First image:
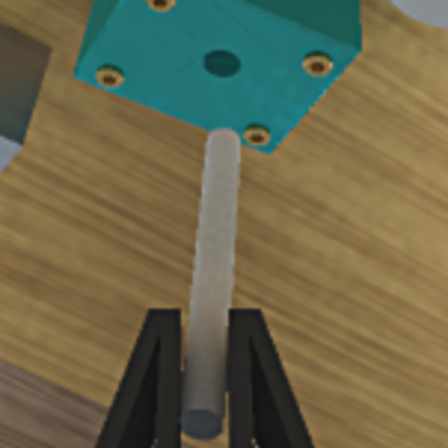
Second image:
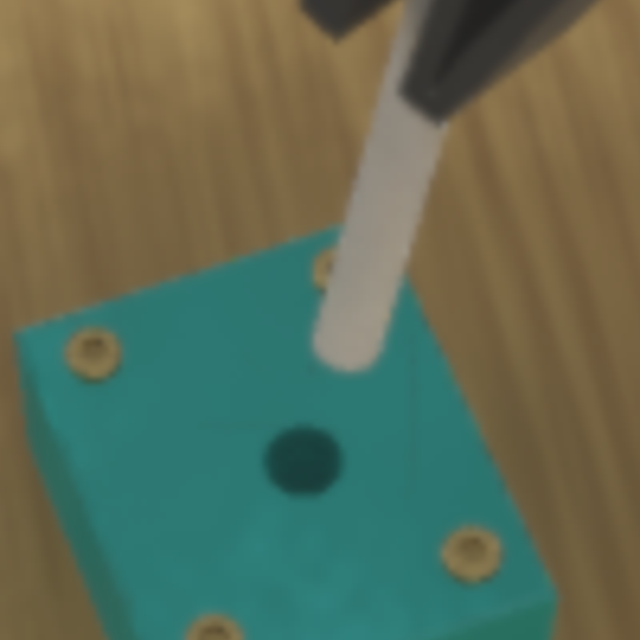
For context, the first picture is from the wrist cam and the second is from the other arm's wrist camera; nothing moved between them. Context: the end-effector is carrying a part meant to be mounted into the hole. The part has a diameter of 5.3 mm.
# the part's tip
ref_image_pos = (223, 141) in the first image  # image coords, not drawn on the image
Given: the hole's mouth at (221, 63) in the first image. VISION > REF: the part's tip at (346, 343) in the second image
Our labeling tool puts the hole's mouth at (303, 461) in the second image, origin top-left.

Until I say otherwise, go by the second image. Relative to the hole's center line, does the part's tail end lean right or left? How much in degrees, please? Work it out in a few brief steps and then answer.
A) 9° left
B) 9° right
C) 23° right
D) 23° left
Tip at (346, 343)
20 mm back along its center line: (395, 174)
If it were straight, that would be at (351, 200)
The difference has a component of 43.0 px right
At about 13.56 px/mm, that's 43.0 / 13.56 = 3.2 mm
Its tail end leans asin(3.2 / 20) = 9° that way, so its tip points left
So: B
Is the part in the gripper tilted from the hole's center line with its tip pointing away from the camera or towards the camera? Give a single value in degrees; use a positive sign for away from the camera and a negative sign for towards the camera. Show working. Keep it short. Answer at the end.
If it were straight, the part would be seen about 32° from end-on
It's seen about 40° from end-on
Its tail end leans 40 - 32 = 8° away from the camera, so its tip points towards the camera
So: -8
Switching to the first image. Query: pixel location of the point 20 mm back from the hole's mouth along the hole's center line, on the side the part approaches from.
(209, 163)
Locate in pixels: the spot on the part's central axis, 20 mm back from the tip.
(215, 243)
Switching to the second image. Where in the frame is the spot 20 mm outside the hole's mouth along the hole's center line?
(305, 334)
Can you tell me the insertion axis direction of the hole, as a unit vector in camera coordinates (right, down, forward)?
[0.04, 0.43, 0.90]
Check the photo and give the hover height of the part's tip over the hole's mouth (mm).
17.7 mm
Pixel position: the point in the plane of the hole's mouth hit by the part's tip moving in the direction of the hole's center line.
(342, 455)
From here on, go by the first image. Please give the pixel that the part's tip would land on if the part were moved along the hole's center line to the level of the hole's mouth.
(233, 54)
